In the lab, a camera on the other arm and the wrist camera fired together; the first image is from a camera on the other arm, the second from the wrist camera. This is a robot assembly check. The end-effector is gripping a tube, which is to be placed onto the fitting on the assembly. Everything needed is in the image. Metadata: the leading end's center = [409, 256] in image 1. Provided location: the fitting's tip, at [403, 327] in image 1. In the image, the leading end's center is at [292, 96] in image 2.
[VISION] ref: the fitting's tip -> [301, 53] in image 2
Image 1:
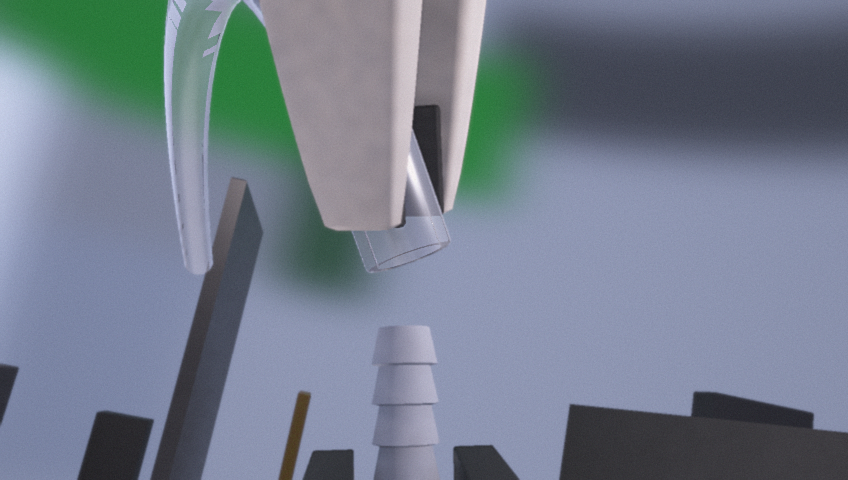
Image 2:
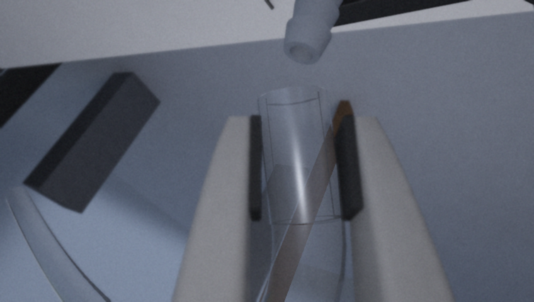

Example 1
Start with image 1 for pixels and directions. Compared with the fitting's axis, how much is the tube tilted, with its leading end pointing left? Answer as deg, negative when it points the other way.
-18

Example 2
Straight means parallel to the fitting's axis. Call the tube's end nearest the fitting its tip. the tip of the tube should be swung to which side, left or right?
left

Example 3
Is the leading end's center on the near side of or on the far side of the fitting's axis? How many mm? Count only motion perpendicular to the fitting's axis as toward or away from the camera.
2.1 mm to the near side

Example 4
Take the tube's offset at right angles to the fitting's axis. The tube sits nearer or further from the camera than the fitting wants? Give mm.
Nearer, 2.1 mm.

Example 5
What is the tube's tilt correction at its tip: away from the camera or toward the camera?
The tip needs 19° toward the camera.
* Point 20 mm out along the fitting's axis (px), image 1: [401, 217]
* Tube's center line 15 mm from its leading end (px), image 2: [300, 163]
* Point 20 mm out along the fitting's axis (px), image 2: [274, 128]
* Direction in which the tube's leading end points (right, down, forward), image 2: [-0.11, -0.99, 0.12]
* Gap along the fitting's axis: 12.3 mm
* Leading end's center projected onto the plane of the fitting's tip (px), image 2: [307, 50]
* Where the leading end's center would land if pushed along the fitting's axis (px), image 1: [410, 326]
